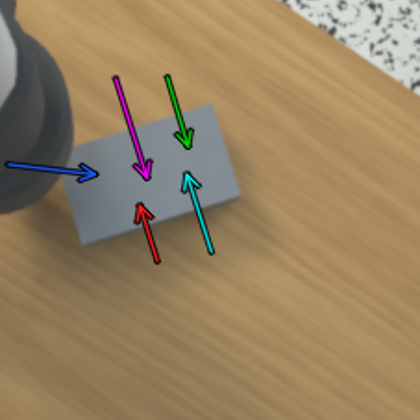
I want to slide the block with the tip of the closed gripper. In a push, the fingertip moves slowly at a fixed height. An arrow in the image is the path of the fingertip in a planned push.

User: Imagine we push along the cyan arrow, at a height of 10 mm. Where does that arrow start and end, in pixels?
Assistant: From [211, 252] to [186, 174]

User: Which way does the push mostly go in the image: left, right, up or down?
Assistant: up

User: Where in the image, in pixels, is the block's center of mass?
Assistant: [146, 178]

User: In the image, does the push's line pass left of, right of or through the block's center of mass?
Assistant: Right of it

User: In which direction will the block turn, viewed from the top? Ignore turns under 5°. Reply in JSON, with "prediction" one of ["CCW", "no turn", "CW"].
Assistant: {"prediction": "CCW"}
